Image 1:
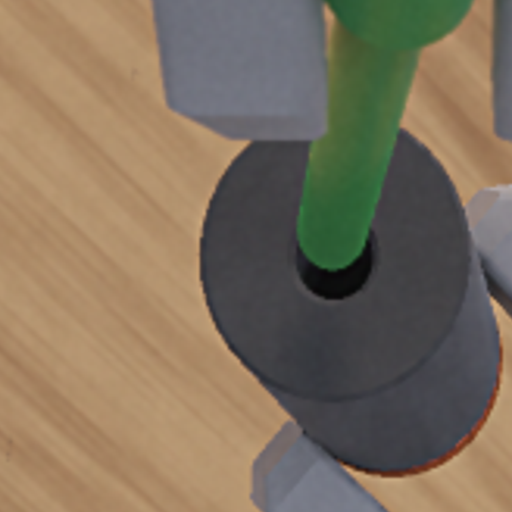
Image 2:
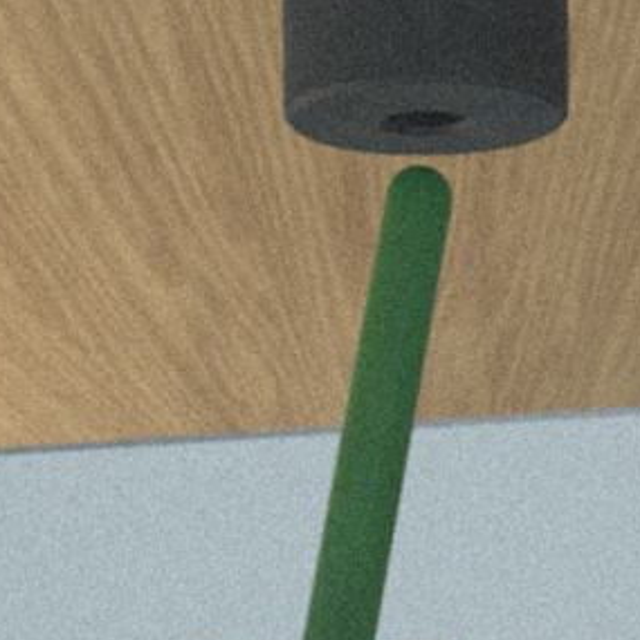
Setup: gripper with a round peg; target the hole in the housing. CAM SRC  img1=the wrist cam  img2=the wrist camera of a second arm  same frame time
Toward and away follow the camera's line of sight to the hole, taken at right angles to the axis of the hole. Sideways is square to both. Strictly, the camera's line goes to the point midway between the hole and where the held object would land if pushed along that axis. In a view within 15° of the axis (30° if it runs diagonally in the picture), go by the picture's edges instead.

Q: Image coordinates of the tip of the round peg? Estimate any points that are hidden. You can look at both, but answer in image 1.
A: (329, 242)

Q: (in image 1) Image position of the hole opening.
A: (332, 256)

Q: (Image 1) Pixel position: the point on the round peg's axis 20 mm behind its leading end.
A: (356, 127)

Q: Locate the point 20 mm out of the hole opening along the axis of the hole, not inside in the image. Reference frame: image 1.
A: (274, 151)

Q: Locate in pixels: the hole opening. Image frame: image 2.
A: (426, 124)

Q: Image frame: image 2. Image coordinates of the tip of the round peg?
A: (424, 168)

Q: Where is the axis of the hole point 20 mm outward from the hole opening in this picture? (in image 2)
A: (430, 415)

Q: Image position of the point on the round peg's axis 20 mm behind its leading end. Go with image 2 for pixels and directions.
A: (373, 452)

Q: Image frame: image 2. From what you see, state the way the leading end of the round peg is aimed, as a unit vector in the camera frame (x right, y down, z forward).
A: [0.17, -0.97, 0.16]

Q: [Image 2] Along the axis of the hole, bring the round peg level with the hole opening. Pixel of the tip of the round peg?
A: (424, 123)

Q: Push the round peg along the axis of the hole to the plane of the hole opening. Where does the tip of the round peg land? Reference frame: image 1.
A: (336, 256)

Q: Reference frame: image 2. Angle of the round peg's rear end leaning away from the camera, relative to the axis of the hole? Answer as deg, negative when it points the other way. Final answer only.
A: -10

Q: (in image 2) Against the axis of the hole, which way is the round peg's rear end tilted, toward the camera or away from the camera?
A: toward

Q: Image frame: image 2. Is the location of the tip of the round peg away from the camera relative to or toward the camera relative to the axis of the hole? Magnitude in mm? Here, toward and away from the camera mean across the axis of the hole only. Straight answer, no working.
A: toward, 0.2 mm

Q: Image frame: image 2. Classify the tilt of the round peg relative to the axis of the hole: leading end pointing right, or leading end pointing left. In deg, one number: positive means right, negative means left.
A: 10
